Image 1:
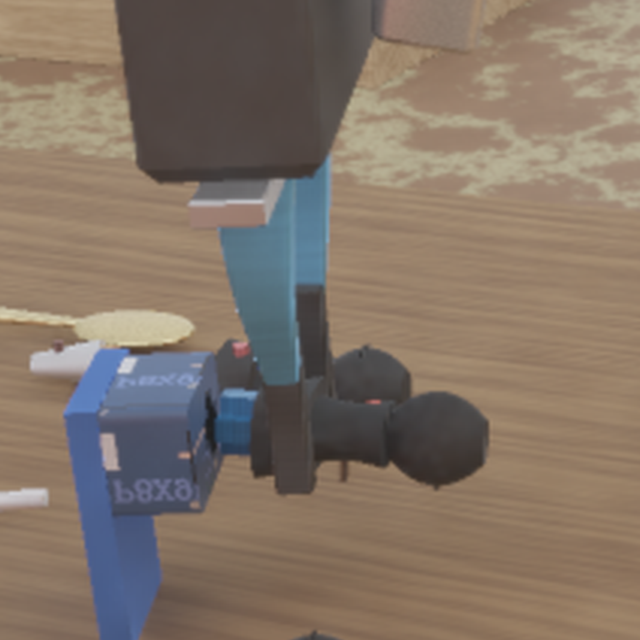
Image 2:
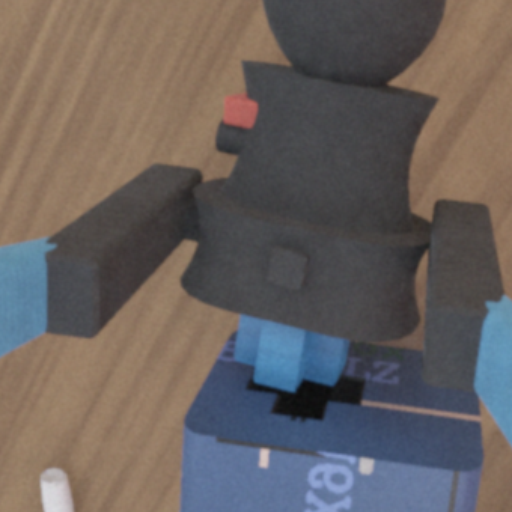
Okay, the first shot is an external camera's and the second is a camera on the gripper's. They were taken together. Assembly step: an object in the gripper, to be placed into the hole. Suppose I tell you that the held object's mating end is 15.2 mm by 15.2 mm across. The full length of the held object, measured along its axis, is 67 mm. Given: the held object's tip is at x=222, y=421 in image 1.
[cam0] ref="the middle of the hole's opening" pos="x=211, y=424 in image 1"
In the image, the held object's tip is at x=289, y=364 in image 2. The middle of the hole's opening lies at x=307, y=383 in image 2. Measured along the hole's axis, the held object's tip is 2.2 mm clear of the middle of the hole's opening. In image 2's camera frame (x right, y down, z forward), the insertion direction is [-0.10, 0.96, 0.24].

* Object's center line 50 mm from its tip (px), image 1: x=419, y=437
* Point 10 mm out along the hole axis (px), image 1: x=251, y=422
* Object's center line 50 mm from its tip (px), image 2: x=348, y=24
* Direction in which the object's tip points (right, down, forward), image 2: [-0.18, 0.97, 0.15]
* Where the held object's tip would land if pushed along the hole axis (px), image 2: x=288, y=378
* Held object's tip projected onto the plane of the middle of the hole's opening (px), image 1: x=213, y=421

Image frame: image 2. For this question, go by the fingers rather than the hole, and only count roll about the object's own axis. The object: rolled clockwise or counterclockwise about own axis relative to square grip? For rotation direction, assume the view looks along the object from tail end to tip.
Clockwise

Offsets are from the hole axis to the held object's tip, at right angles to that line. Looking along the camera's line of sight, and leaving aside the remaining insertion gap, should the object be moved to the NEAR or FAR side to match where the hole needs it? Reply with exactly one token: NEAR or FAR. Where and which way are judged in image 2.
NEAR

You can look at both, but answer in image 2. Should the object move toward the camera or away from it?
toward

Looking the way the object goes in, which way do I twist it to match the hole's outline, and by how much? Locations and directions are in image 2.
Counterclockwise, 6°

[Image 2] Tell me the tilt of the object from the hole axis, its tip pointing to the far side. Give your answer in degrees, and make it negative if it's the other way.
-5

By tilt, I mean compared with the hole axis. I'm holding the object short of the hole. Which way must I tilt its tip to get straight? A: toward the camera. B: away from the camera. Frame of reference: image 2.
B

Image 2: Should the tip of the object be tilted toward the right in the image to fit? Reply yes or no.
yes

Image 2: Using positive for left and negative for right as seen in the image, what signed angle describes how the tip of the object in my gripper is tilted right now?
5°

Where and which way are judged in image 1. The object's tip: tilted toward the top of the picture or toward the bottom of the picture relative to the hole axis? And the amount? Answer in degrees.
Up, 7°

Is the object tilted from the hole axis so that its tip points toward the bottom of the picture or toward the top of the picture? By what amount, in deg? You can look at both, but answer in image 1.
Up, 7°

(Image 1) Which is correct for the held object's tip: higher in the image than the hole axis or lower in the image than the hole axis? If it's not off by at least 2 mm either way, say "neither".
neither
